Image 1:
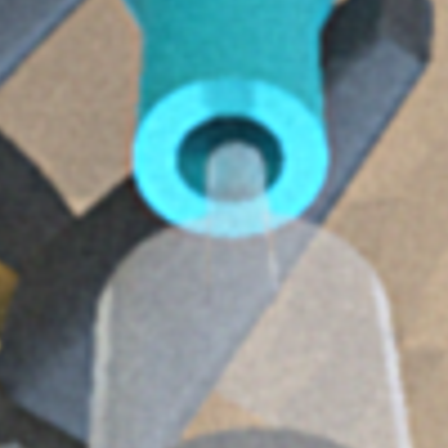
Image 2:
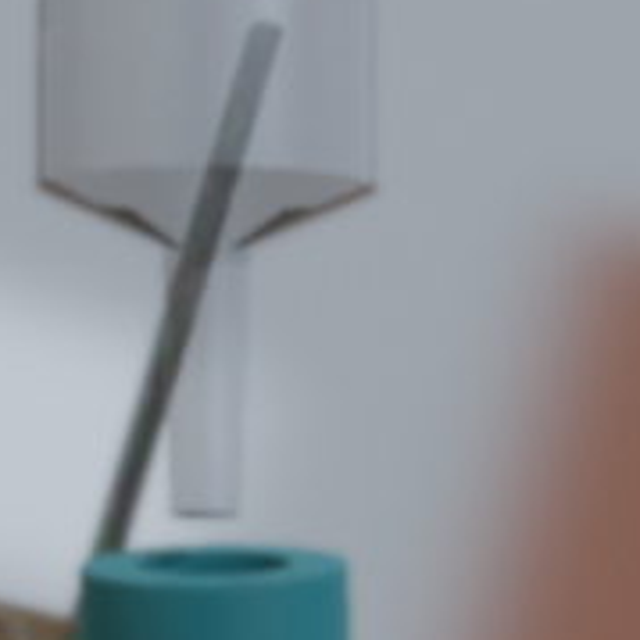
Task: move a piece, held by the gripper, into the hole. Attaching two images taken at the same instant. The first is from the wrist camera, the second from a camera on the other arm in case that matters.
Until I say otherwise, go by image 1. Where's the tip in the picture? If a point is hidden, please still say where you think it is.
(235, 165)

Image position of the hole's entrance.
(230, 159)

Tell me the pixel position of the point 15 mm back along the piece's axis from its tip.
(242, 301)

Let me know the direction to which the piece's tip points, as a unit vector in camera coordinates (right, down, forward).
[-0.03, -0.49, 0.87]

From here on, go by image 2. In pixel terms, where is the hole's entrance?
(213, 562)

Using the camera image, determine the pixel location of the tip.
(204, 515)

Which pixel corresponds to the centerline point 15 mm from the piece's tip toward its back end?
(206, 237)

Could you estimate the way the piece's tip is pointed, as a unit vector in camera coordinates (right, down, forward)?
[-0.01, 1.00, -0.04]

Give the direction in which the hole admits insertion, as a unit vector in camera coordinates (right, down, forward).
[0.01, 1.00, -0.02]

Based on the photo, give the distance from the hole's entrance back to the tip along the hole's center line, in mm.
2.4

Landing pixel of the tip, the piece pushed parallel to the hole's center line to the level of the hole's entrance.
(205, 559)

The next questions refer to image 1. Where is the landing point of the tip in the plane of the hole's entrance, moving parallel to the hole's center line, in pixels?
(235, 146)

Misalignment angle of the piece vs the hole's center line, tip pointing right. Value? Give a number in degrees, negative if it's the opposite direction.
-1

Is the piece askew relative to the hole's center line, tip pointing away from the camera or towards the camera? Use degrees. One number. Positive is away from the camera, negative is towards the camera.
0

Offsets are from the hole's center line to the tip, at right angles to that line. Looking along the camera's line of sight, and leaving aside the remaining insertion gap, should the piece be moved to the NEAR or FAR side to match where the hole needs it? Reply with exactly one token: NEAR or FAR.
FAR

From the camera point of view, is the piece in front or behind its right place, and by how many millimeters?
In front, 1.2 mm

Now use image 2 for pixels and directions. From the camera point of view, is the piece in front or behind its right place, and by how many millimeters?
Behind, 1.2 mm

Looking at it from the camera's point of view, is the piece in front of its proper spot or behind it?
behind
